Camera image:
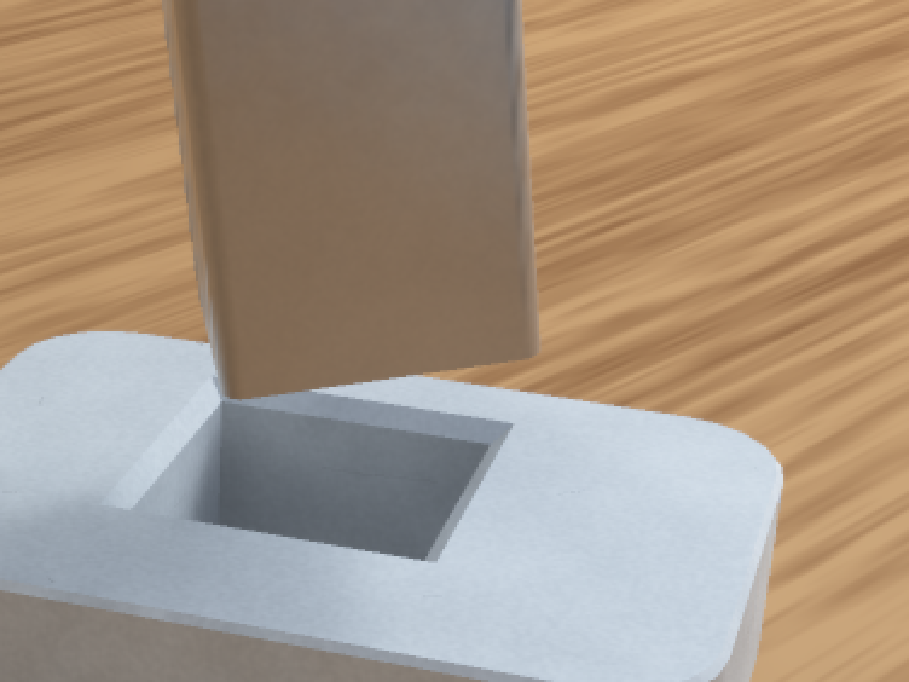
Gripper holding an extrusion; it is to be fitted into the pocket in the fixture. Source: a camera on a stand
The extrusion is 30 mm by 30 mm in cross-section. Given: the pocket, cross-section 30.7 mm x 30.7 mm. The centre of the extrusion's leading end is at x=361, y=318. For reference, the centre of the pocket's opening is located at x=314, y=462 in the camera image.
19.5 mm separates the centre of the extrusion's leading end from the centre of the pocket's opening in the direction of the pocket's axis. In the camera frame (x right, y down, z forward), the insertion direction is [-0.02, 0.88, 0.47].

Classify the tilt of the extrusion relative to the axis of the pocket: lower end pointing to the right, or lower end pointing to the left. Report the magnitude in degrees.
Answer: 8 degrees right
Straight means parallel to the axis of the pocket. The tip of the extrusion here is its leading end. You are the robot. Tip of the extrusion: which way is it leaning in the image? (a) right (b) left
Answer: a
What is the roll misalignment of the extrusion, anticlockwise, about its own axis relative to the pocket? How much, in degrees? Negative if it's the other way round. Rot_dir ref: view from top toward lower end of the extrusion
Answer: 24
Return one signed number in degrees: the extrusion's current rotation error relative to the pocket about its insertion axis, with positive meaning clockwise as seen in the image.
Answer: -24
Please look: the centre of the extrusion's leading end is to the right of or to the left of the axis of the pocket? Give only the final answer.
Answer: right
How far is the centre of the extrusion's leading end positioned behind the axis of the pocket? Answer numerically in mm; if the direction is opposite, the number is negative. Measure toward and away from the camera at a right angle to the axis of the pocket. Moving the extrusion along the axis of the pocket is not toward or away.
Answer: -8.1
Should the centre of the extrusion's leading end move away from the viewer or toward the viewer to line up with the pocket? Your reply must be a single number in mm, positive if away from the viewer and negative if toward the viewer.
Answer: 8.1
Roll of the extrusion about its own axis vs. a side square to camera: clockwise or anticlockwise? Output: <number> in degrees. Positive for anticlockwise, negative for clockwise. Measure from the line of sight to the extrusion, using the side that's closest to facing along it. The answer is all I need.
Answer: 6
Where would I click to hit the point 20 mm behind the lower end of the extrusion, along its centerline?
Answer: x=343, y=121
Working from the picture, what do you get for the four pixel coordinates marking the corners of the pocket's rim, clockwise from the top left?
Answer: x=222, y=385, x=492, y=427, x=421, y=550, x=125, y=499
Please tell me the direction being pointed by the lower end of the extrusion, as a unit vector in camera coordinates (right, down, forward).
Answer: [0.11, 0.87, 0.48]
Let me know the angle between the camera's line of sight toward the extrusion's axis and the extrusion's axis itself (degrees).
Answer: 67
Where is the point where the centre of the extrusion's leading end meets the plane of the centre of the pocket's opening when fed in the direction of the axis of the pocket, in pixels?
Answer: x=351, y=498
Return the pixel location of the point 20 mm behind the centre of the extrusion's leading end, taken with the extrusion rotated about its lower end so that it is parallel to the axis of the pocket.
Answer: x=372, y=119
